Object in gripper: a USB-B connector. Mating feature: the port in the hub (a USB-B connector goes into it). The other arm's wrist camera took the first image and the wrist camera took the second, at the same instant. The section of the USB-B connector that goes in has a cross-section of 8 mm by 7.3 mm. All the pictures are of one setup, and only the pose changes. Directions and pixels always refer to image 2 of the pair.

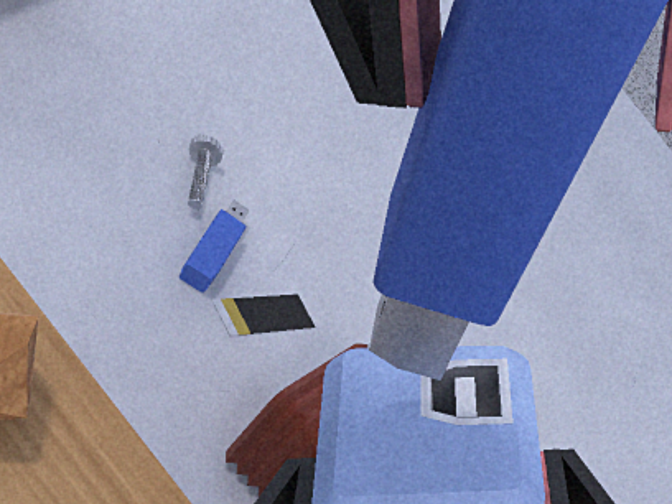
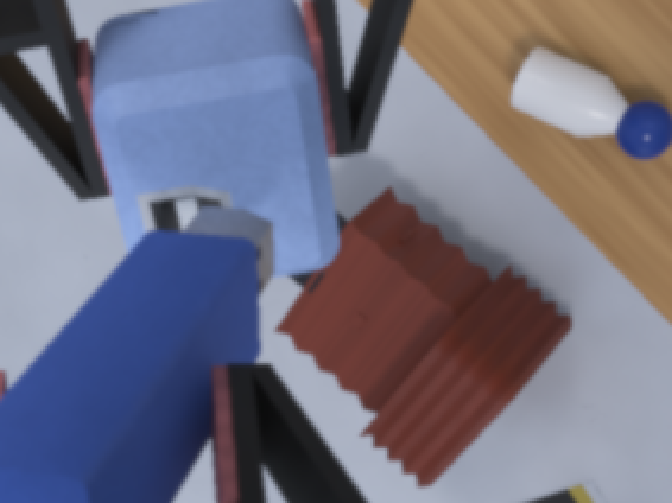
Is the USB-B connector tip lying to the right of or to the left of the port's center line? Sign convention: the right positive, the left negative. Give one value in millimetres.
5

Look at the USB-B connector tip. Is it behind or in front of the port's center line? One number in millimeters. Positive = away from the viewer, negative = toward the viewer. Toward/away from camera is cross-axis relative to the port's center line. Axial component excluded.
-4

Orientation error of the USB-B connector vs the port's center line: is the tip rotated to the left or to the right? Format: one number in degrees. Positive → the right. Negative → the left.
19
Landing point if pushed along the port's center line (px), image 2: (233, 188)
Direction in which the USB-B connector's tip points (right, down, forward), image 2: [0.26, -0.49, 0.83]

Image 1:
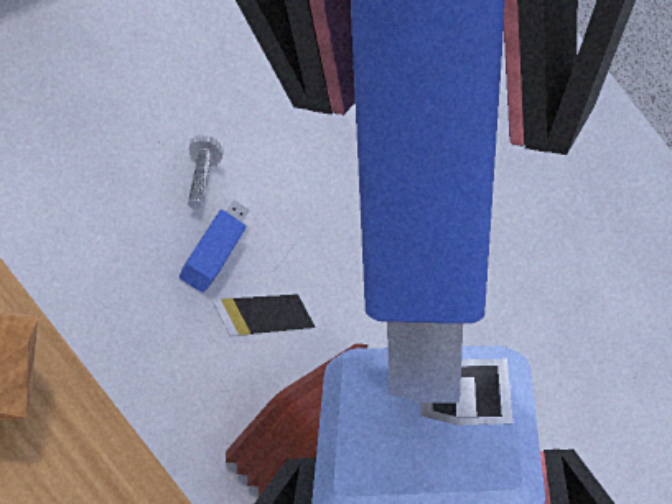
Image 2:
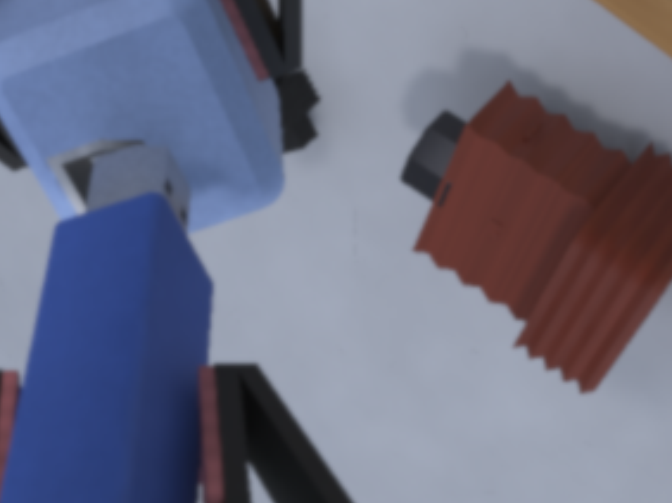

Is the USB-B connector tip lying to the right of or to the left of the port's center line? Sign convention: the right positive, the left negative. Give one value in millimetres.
3

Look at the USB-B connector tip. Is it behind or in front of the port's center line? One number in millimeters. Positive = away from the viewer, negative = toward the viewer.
-3

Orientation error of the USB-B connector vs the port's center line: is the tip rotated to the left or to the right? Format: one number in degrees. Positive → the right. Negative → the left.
3
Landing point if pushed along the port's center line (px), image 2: (147, 159)
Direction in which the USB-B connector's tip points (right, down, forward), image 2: [0.01, -0.71, 0.70]

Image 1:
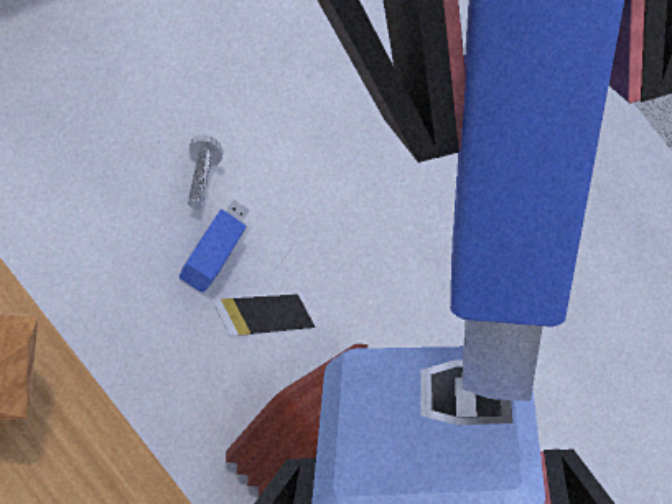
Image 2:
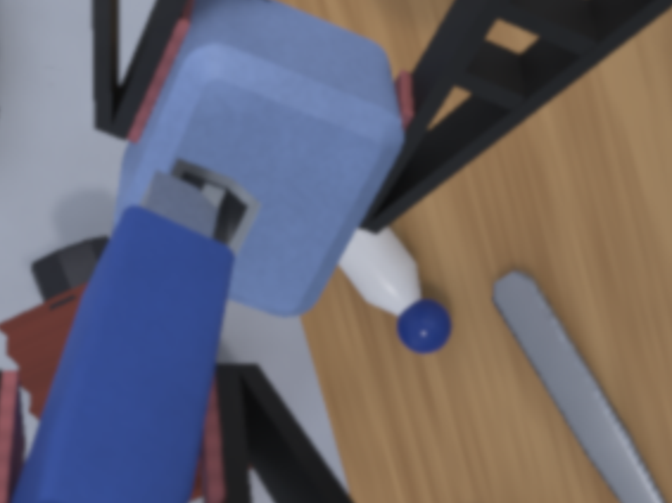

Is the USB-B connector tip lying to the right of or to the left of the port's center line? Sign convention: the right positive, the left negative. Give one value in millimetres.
-3

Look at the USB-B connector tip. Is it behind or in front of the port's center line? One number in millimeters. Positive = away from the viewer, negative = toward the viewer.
-2

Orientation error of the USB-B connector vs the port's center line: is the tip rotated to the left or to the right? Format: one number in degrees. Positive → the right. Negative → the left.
5
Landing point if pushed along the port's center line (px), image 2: (175, 201)
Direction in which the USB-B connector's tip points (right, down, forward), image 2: [0.07, -0.59, 0.80]

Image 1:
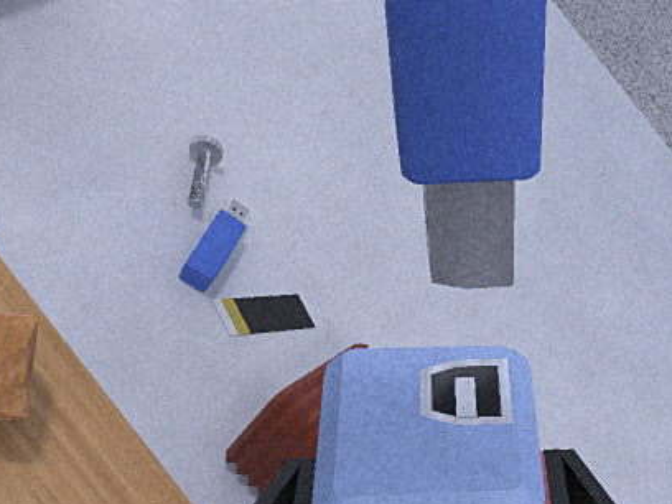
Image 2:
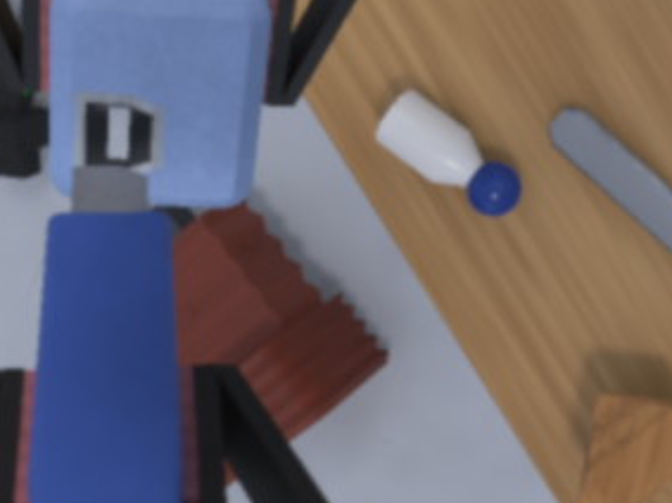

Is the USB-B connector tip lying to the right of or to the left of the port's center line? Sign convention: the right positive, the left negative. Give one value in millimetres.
-1

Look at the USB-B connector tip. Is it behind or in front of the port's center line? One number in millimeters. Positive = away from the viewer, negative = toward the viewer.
-4

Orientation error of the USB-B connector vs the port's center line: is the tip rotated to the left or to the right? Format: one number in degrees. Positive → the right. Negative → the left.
0
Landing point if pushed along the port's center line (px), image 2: (113, 106)
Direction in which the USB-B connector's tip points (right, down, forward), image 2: [-0.09, -0.64, 0.76]

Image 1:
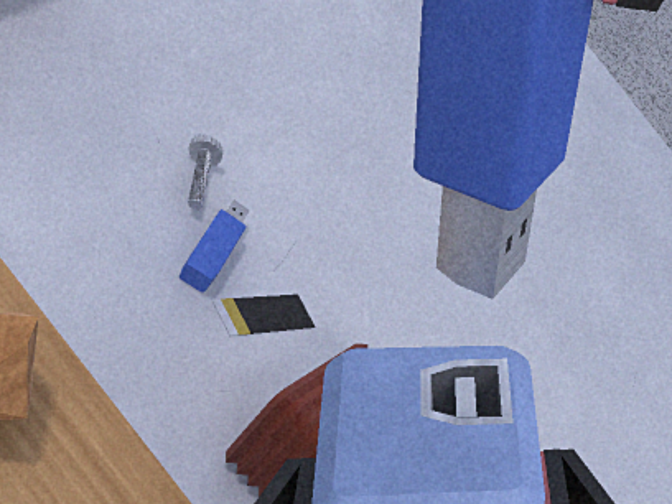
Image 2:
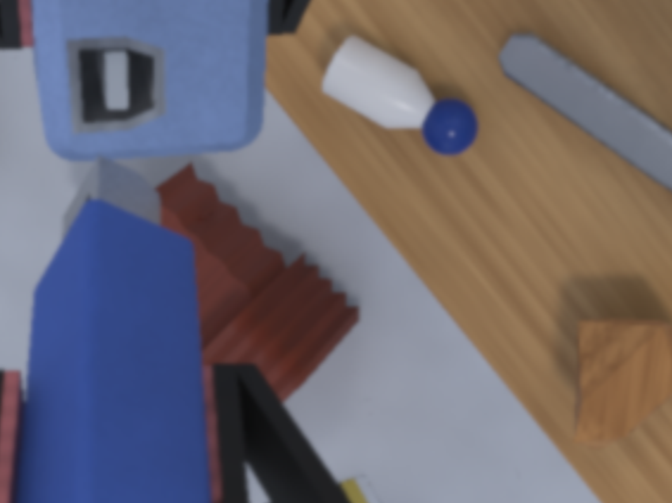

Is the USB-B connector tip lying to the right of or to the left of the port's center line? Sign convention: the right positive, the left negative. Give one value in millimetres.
-3

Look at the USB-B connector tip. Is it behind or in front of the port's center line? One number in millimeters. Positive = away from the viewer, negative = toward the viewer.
6

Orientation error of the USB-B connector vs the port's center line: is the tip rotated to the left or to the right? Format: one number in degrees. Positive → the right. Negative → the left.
7
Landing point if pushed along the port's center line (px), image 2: (102, 143)
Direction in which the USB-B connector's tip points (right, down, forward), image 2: [-0.09, -0.64, 0.76]

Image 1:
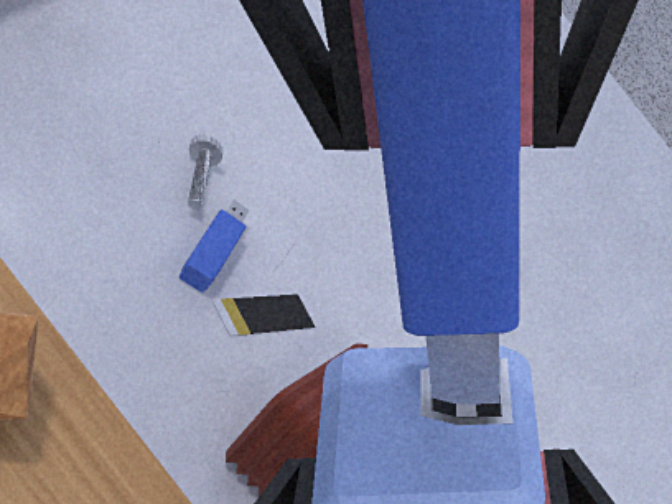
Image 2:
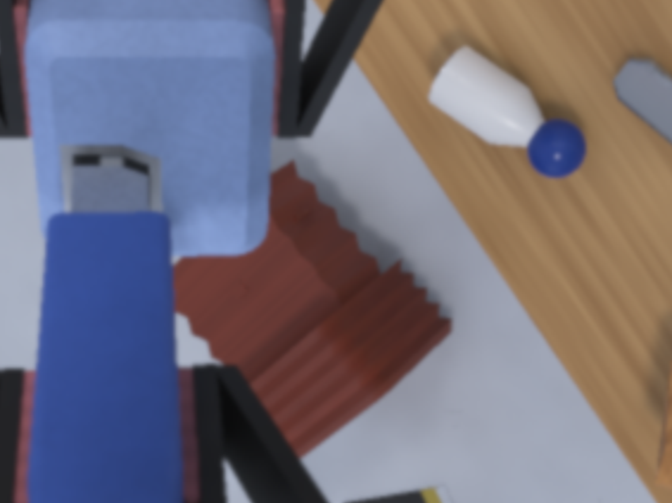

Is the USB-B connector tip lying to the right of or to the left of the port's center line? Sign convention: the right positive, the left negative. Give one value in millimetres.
0

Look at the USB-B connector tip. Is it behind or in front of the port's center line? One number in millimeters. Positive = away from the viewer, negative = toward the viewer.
0

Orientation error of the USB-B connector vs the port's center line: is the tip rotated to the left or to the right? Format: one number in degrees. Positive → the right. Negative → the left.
-1
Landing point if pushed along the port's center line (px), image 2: (112, 189)
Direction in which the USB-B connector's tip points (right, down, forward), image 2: [-0.09, -0.64, 0.76]
